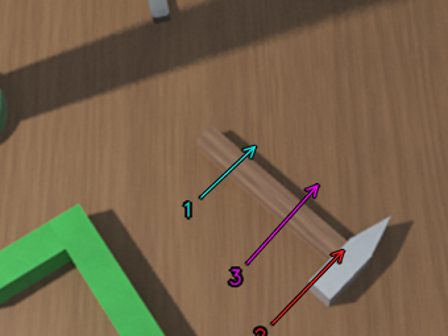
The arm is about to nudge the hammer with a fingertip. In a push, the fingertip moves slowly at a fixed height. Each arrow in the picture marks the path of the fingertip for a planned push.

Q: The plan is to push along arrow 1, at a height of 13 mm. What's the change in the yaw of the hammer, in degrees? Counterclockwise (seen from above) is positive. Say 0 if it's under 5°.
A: -17
